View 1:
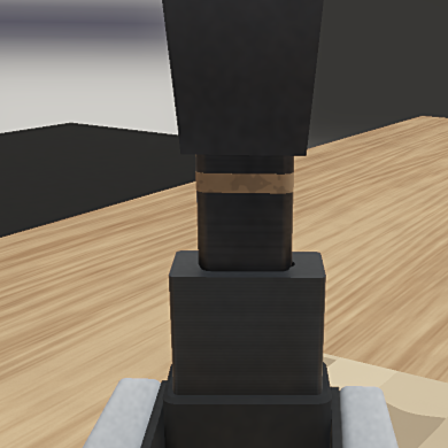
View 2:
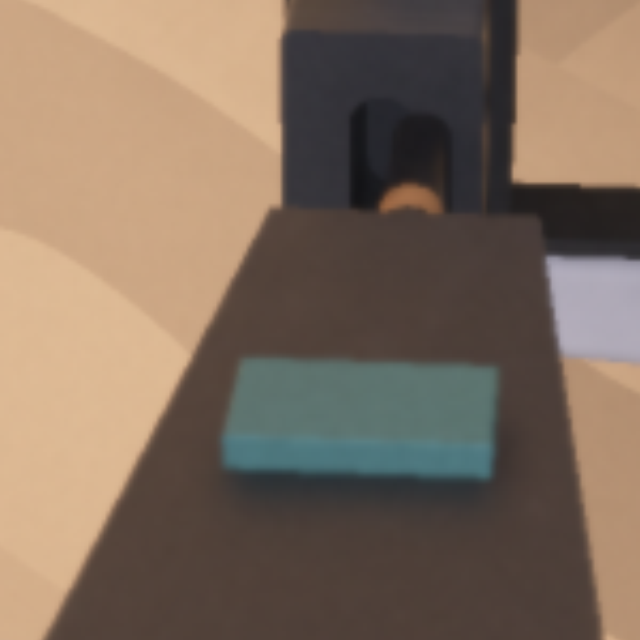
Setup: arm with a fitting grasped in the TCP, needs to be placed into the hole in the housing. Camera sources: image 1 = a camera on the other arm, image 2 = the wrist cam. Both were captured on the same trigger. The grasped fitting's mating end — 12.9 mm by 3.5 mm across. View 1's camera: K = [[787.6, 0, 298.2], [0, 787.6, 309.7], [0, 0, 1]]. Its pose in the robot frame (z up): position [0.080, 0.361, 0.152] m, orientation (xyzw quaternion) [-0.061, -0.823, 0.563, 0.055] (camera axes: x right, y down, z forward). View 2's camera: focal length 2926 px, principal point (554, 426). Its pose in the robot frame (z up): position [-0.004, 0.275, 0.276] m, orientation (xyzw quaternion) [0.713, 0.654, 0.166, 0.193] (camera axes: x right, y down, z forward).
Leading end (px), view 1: (245, 267)
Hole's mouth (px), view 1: (248, 263)
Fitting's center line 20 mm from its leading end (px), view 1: (244, 119)
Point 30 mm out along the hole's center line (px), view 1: (248, 38)
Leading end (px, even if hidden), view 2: (422, 207)
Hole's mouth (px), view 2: (381, 199)
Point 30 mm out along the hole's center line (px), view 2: (345, 451)
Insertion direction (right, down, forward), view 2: [0.01, -0.49, 0.87]
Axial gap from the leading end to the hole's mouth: 0.2 mm
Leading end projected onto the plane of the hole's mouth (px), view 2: (422, 206)
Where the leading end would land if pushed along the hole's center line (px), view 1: (245, 269)
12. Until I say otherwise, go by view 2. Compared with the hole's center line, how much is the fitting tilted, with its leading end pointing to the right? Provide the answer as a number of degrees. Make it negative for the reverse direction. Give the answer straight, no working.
1
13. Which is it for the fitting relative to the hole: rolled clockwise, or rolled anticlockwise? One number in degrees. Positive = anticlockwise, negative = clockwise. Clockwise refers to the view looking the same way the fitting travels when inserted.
0
